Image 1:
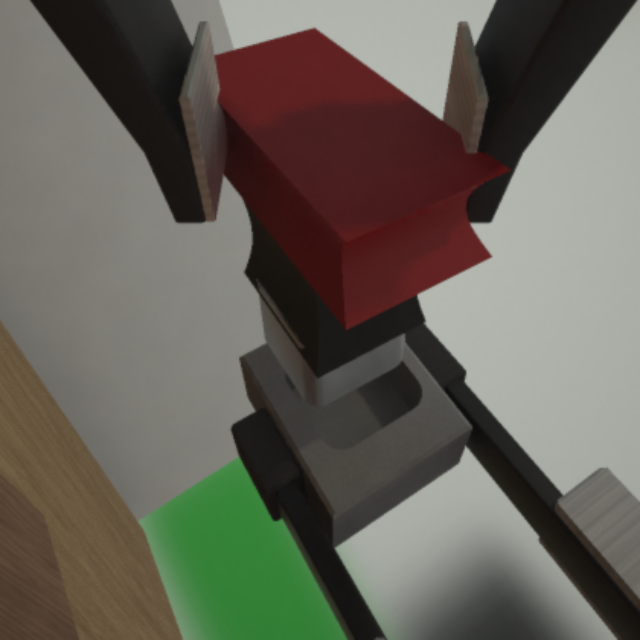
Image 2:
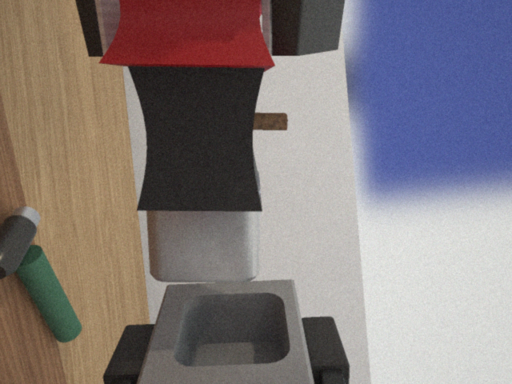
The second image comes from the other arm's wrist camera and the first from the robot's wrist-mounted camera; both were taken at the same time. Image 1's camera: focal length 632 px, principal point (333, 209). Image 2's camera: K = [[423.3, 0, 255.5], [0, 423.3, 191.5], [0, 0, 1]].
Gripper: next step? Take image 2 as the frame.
Swing the gripped item's tail end 3 degrees to the left and 6 degrees toward the viewer, pivoting on its tip. Move the gripped item 5.1 mm to the right and 1.6 mm toward the viewer. Then push it straight in.

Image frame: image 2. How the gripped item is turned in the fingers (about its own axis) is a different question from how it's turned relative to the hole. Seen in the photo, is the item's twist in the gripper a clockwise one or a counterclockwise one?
It's a counterclockwise twist.

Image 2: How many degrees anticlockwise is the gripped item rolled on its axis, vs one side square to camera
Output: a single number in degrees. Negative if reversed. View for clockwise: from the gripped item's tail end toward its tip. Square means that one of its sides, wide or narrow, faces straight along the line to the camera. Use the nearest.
-6

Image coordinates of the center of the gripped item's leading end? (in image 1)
(332, 348)

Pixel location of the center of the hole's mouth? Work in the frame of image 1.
(352, 380)

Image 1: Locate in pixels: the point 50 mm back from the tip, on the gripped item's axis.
(328, 182)

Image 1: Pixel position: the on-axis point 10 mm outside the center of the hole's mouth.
(352, 361)

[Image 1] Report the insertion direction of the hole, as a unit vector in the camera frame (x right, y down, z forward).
[0.00, 0.68, 0.74]

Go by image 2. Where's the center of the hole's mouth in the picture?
(232, 325)

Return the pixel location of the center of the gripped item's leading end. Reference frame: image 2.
(208, 260)

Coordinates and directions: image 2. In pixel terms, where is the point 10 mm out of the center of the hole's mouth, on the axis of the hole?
(230, 294)

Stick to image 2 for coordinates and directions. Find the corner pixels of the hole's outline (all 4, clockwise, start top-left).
(185, 295), (282, 291), (292, 362), (169, 367)

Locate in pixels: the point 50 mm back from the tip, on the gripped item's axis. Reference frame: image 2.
(204, 57)

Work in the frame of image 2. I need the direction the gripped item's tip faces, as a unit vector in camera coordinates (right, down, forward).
[-0.01, 0.97, 0.25]

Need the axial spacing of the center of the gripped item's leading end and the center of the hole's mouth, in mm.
19.7 mm

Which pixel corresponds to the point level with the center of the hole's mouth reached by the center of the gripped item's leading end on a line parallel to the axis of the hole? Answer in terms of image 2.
(213, 323)

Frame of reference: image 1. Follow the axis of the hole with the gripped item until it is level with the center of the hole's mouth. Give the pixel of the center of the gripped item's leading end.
(332, 387)
